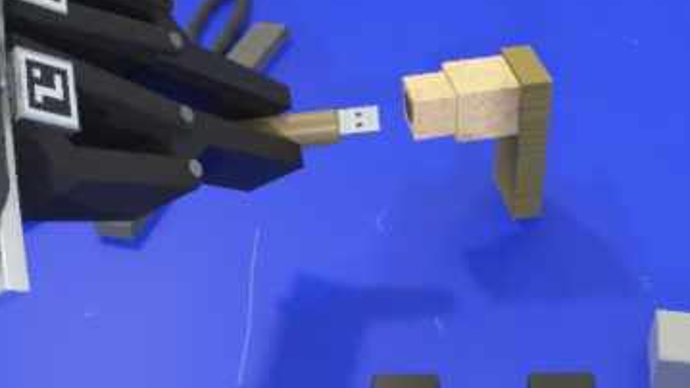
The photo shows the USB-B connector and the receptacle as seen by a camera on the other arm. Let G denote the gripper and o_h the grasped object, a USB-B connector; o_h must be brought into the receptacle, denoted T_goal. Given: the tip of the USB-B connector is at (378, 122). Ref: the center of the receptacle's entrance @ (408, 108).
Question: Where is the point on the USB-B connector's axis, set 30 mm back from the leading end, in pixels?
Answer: (280, 133)
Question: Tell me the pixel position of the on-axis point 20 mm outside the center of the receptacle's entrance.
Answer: (344, 118)
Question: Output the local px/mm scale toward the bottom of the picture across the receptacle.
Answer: 3.2
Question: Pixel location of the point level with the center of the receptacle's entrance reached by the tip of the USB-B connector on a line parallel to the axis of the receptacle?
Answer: (413, 117)
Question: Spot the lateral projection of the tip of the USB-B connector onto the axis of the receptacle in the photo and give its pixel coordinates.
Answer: (374, 114)
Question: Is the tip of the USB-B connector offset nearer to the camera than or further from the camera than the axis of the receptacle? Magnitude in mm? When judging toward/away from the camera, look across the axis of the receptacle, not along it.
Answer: Hard to tell from this view: probably between 14 mm nearer and 0 mm. I'd look again from closer, or from another side.
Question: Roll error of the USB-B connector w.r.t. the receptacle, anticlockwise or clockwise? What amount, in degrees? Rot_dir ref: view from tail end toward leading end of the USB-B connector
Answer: Can't tell exactly from this view: somewhere between 42.0° clockwise and 8.0° clockwise. I'd look again from closer, or from another side.
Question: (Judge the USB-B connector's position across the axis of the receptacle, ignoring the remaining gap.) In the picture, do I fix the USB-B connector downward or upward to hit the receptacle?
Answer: Fix it upward in the picture.
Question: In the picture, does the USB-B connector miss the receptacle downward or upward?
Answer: It misses downward in the picture.
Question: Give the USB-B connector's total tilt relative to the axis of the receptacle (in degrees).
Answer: 9.8°
